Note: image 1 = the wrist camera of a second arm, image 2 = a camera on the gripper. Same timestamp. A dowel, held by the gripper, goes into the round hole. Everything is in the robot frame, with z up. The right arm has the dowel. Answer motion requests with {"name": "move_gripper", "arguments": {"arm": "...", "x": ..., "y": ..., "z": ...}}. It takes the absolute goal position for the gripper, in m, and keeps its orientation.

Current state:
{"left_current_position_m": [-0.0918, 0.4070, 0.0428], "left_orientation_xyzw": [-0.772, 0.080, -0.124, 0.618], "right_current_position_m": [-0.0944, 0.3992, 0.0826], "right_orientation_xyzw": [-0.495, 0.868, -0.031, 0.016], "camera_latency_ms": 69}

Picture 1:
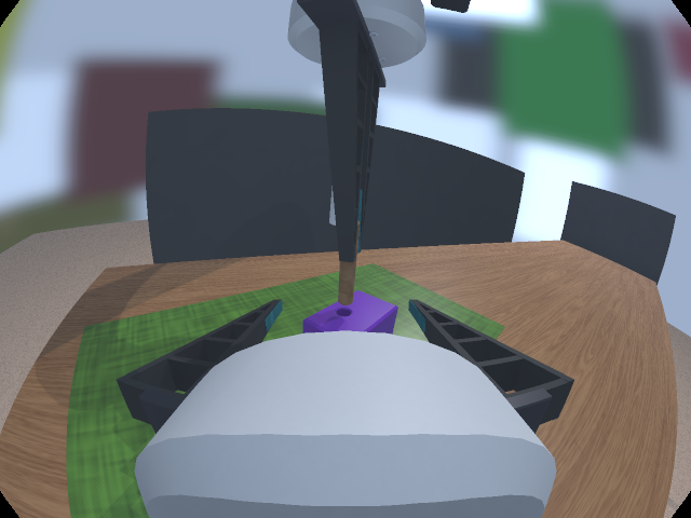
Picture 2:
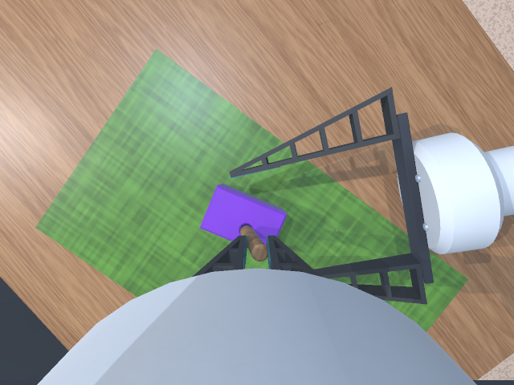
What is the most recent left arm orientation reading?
[-0.772, 0.080, -0.124, 0.618]

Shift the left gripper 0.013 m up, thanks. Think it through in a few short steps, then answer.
Now at [-0.0918, 0.4070, 0.0428]
Move by [0.0000, 0.0000, 0.0130]
x: -0.0918 + 0.0000 = -0.0918
y: 0.4070 + 0.0000 = 0.4070
z: 0.0428 + 0.0130 = 0.0558
Answer: {"name": "move_gripper", "arguments": {"arm": "left", "x": -0.0918, "y": 0.4070, "z": 0.0558}}
